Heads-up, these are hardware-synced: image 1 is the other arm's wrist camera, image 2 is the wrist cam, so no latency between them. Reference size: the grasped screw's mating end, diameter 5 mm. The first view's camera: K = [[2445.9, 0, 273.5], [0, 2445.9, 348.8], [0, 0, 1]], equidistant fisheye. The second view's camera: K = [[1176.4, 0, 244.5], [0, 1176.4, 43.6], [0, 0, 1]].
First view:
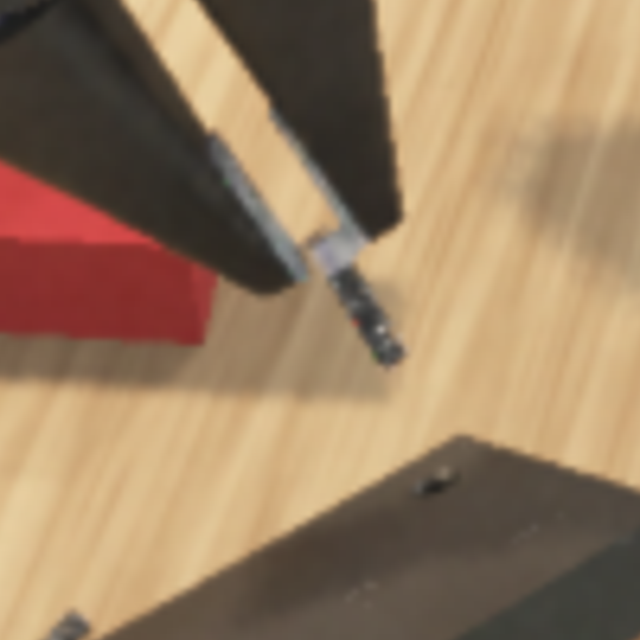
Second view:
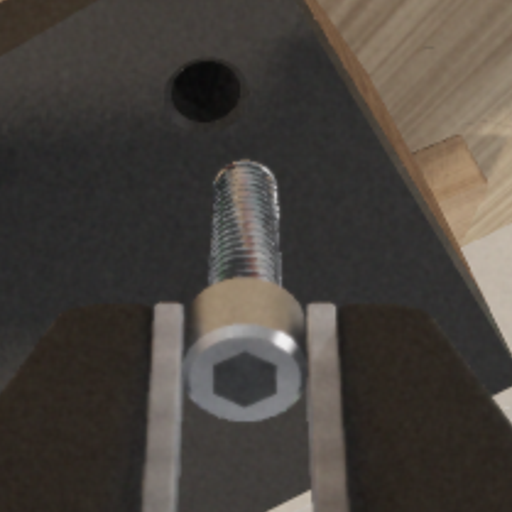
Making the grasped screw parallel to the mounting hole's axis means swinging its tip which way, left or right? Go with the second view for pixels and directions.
Left
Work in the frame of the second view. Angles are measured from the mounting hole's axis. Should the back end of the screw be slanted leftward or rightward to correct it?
It should be slanted rightward.
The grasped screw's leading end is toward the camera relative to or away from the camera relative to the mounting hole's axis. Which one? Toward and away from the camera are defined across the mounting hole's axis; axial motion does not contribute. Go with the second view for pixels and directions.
Toward
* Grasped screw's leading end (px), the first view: (394, 361)
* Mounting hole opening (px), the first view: (435, 483)
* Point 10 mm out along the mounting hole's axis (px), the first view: (408, 421)
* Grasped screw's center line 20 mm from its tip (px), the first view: (322, 240)
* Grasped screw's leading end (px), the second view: (244, 186)
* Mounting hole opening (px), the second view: (206, 95)
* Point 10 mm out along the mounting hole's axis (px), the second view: (218, 152)
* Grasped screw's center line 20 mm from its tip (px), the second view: (244, 366)
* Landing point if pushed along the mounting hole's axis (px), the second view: (219, 76)
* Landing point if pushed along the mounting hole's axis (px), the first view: (443, 475)
